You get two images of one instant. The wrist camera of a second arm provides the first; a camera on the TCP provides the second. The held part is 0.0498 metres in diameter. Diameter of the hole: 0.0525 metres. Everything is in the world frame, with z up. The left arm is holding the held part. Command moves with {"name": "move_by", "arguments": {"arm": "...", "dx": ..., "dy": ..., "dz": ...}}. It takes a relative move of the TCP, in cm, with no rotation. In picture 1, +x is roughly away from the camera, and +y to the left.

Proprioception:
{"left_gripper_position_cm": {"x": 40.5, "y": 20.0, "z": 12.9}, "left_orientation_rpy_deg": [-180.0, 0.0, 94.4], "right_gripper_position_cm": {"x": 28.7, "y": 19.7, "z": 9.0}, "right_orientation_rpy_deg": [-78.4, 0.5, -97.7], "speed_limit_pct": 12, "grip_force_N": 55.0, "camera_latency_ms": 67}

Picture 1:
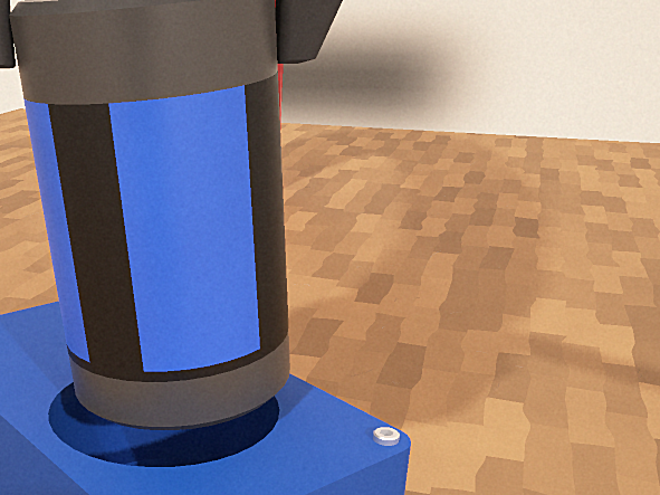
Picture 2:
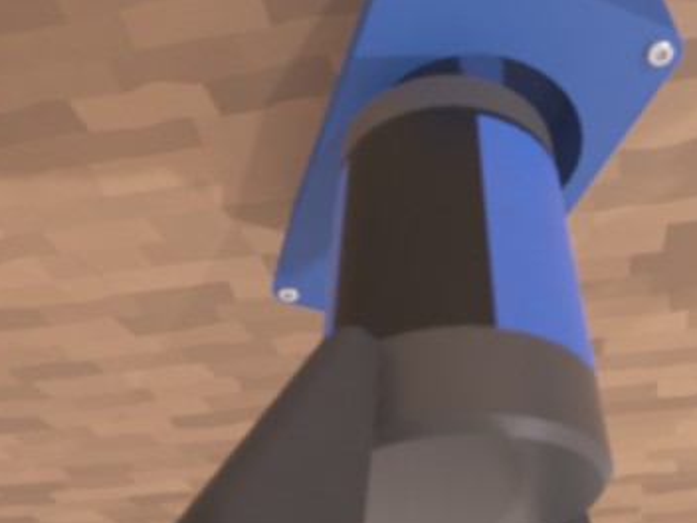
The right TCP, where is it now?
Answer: {"x": 28.7, "y": 19.7, "z": 9.0}
